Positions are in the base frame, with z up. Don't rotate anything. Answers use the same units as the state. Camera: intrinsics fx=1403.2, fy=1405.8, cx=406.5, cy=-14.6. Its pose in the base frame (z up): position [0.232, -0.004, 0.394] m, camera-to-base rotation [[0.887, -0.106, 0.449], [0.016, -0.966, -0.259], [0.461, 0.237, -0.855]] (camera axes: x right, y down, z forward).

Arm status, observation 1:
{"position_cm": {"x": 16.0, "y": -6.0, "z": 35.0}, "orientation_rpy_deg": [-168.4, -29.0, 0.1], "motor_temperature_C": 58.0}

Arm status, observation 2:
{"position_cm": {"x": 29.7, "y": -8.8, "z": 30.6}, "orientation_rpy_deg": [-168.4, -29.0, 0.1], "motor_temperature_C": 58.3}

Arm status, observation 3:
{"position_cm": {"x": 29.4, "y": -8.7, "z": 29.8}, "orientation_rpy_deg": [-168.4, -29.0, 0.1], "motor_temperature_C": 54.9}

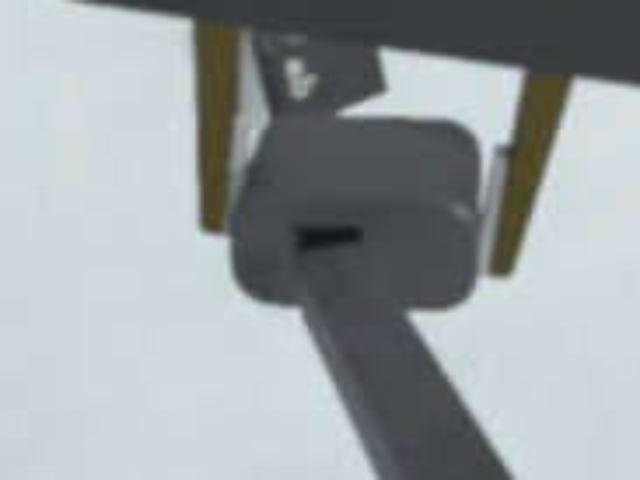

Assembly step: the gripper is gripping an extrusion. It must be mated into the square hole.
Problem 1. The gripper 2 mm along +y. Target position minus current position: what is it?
{"x": 0.0, "y": 0.2, "z": 0.0}

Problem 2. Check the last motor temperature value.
54.9 C

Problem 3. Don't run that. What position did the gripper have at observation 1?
{"x": 16.0, "y": -6.0, "z": 35.0}
